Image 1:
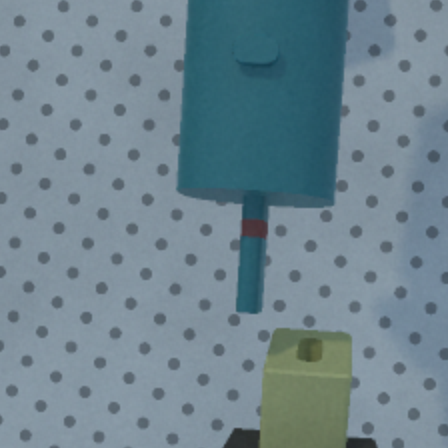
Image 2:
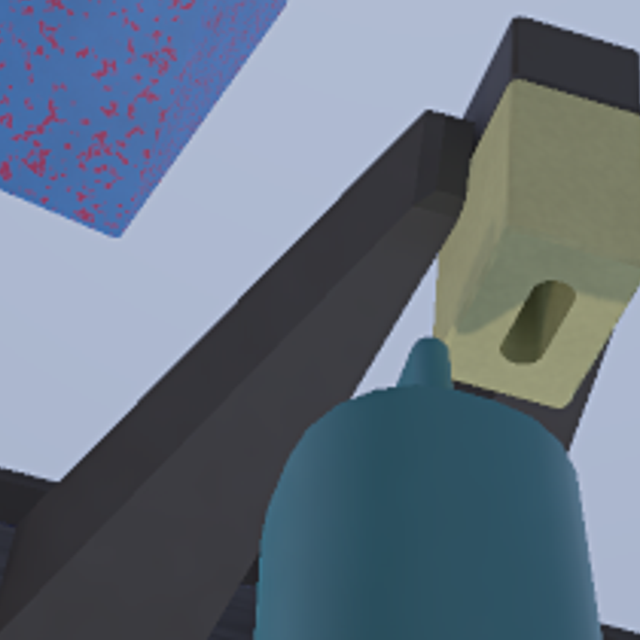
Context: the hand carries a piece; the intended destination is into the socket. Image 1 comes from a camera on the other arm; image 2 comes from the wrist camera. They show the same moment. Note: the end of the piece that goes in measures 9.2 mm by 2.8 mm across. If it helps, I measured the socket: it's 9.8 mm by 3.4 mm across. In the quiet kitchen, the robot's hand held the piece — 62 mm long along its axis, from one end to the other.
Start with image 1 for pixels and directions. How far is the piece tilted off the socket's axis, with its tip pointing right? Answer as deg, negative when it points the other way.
-1
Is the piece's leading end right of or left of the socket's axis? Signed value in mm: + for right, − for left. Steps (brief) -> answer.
Tip at (249, 312), socket at (310, 349)
Gap along the axis ≈ 5.7 mm
Pushed straight in, it lands at (247, 353)
Its miss has a component of 62.5 px left
Scale that way ≈ 7.47 px/mm
Offset = 62.5 / 7.47 = 8.4 mm
So: -8.4
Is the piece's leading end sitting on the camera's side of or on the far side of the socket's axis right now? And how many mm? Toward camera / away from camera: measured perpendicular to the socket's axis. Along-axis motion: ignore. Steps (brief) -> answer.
Image 1: tip at (249, 312), socket at (310, 349)
Image 2: tip at (415, 385), socket at (537, 323)
Let g be the gap along the axis, d the offset away from image 1's camera, and s the offset to the right in image 1
s ≈ -8.4 mm
In image 1 it looks 4.3 mm out along the axis: 0.94 g + 0.33 d + 0.01 s = 4.3
In image 2 it looks 4.6 mm out along the axis: 0.76 g - 0.62 d + 0.19 s = 4.6
Solving: g = 5.7 mm, d = -3.0 mm
So: Camera's side, 3.0 mm
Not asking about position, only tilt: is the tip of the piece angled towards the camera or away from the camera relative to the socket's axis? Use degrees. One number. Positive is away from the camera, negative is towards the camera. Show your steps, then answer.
If it were straight, the piece would be seen about 73° from end-on
It's seen about 88° from end-on
Its tail end leans 88 - 73 = 15° away from the camera, so its tip points towards the camera
So: -15
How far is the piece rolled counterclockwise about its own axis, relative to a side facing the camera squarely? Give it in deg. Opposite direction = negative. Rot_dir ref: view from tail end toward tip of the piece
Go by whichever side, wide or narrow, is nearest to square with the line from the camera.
-6
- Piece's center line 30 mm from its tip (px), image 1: (264, 77)
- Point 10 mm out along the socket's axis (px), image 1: (315, 278)
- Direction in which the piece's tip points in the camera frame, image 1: [-0.07, 0.99, 0.07]
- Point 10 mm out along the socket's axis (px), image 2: (536, 433)
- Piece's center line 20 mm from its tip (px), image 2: (423, 580)
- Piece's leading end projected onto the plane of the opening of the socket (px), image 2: (419, 323)
